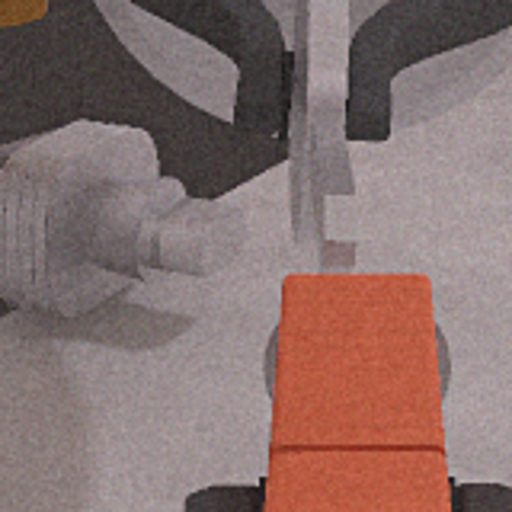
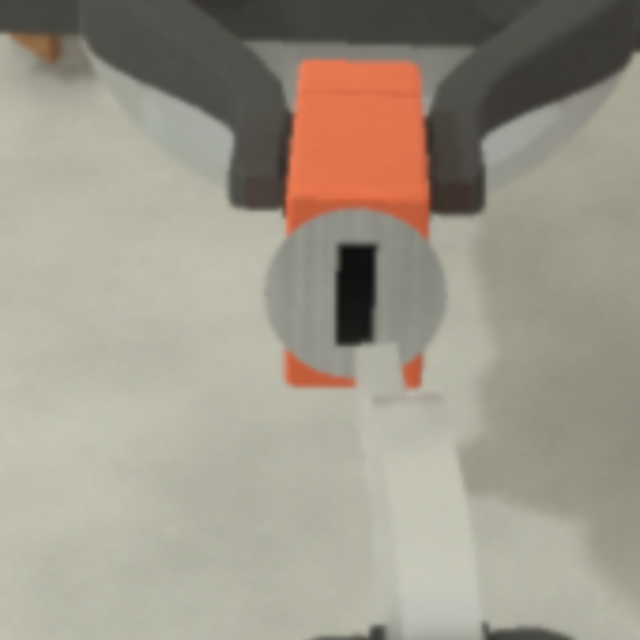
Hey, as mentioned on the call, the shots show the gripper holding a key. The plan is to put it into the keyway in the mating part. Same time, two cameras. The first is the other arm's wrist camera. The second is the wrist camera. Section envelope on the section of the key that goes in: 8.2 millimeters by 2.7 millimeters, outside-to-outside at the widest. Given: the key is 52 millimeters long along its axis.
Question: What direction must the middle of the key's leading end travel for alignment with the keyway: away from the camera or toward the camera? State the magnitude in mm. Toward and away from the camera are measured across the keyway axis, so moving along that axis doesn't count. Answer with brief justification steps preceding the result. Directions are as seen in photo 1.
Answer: Photo 1: tip at [339, 254], keyway at [357, 369]
Photo 2: tip at [375, 380], keyway at [355, 294]
Let g be the gap along the axis, d the offset away from photo 1's camera, and s the offset to the right in photo 1
s ≈ -1.5 mm
In photo 1 it looks 9.7 mm out along the axis: 0.47 g - 0.88 d - 0.01 s = 9.7
In photo 2 it looks 5.9 mm out along the axis: 0.39 g + 0.92 d = 5.9
Solving: g = 18.2 mm, d = -1.3 mm
Answer: away, 1.3 mm
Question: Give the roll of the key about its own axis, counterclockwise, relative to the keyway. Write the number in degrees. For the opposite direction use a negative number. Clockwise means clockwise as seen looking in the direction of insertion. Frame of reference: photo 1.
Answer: 4
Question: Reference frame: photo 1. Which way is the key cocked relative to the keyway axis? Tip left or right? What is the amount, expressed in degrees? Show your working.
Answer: Tip at [339, 254]
50 mm back along its center line: [310, 59]
If it were straight, that would be at [342, 62]
The difference has a component of 31.7 px left
At about 9.21 px/mm, that's 31.7 / 9.21 = 3.4 mm
Its back end leans asin(3.4 / 50) = 4° that way, so its tip points right
Answer: right, 4°
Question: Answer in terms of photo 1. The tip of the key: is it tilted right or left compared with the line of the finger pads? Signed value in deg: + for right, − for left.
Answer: 4
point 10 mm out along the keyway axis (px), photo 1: [356, 310]
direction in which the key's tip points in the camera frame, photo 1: [0.07, 0.47, -0.88]
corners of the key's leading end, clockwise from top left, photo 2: [355, 366], [394, 363], [395, 395], [357, 398]
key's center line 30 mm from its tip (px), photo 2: [413, 601]
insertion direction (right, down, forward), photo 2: [0.00, -0.46, 0.89]
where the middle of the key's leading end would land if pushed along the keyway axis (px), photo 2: [375, 280]
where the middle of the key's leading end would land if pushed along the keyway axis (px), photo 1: [337, 355]
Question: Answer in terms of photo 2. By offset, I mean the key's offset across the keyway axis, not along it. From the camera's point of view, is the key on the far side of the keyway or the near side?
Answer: The near side
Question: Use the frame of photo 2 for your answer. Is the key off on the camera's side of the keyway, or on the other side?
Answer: the camera's side
